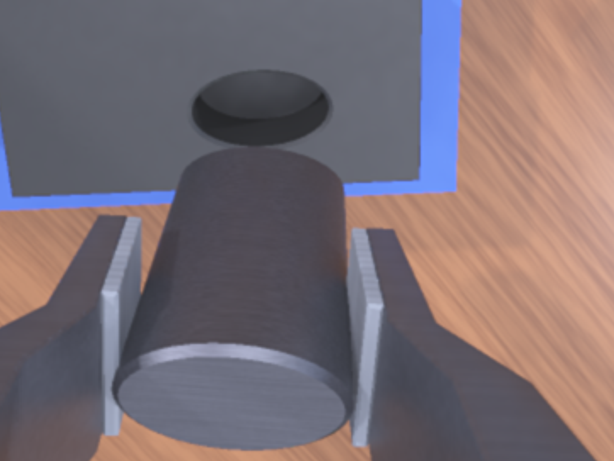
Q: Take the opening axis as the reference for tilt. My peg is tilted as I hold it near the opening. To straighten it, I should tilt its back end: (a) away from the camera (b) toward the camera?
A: b

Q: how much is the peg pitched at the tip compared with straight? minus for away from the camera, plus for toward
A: +4°

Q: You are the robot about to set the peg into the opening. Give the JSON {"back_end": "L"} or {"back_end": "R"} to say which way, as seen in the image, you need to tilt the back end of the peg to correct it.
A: {"back_end": "R"}

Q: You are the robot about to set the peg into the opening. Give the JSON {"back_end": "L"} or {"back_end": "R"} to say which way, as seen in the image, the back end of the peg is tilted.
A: {"back_end": "L"}

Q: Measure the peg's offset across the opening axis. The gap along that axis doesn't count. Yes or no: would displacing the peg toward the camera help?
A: Yes

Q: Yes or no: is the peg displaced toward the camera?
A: No

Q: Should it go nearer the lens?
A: Yes

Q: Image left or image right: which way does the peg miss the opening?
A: Image right

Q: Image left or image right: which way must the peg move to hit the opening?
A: Image left

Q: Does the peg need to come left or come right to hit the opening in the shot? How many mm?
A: Left, 1 mm

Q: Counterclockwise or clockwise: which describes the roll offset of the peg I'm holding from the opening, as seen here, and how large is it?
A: Clockwise, 6°.

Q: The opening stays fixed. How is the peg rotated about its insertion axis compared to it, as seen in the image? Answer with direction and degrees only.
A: clockwise 6 degrees
